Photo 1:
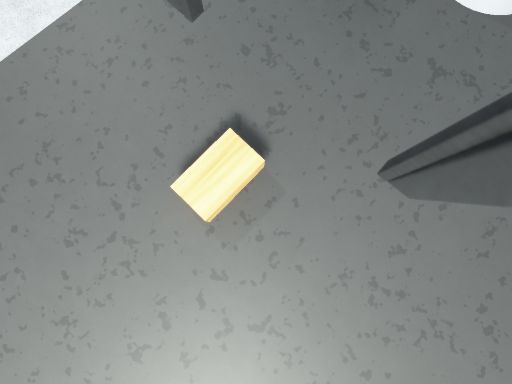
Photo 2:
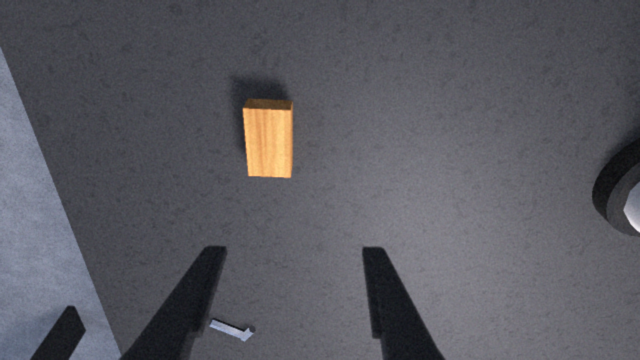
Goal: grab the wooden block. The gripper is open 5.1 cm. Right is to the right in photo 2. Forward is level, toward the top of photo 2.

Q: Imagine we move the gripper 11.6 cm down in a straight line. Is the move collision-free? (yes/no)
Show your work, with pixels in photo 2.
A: Path of the gripper's tip: [294, 249] to [306, 119]
Height above the table: 12.5 cm to 0.8 cm
After 10.9 cm, a finger hits the wooden block at [262, 126].
Answer: no
